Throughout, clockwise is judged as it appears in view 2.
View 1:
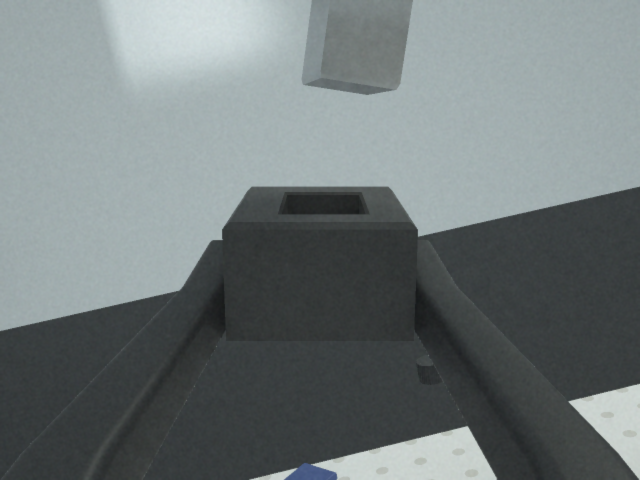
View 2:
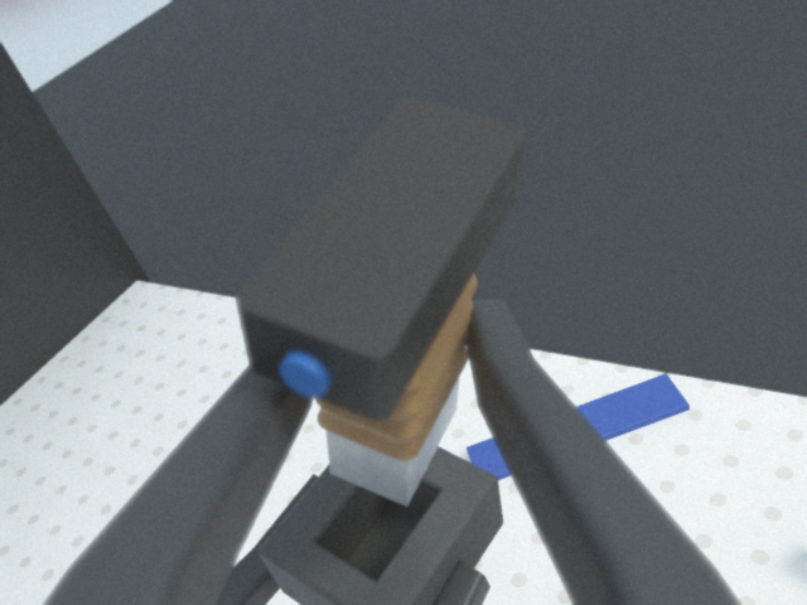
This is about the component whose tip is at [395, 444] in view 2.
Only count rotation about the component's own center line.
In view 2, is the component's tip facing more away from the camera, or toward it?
Away
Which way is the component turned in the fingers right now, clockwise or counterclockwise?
Clockwise
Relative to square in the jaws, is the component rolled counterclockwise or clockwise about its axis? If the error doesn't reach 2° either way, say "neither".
Clockwise
